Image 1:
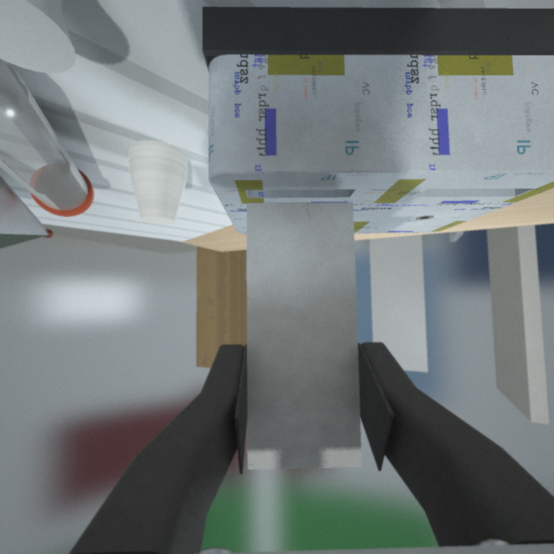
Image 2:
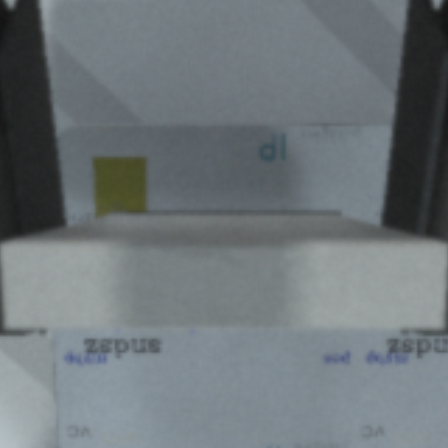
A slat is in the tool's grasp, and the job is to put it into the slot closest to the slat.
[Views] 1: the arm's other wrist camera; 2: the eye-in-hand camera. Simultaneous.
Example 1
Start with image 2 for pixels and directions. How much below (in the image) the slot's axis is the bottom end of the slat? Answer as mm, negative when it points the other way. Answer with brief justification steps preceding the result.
Tip at (223, 236), slot at (226, 237)
Gap along the axis ≈ 4.3 mm
Pushed straight in, it lands at (223, 234)
Its miss has a component of 2.3 px toward the top of the picture
Scale that way ≈ 6.31 px/mm
Offset = 2.3 / 6.31 = 0.4 mm
=> -0.4
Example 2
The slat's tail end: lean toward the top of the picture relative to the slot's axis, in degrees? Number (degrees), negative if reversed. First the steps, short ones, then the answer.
Tip at (223, 236)
50 mm back along its center line: (223, 257)
If it were straight, that would be at (223, 261)
The difference has a component of 3.8 px toward the top of the picture
At about 8.96 px/mm, that's 3.8 / 8.96 = 0.4 mm
Its tail end leans asin(0.4 / 50) = 0° that way
=> 0
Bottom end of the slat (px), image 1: (299, 205)
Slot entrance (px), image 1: (299, 193)
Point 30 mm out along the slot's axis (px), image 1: (301, 278)
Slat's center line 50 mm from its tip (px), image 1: (301, 349)
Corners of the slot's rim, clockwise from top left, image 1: (245, 189), (356, 189), (349, 197), (247, 198)
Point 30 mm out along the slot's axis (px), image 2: (226, 249)
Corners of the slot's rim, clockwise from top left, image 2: (111, 211), (341, 211), (339, 262), (112, 262)
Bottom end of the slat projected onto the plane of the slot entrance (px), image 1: (298, 193)
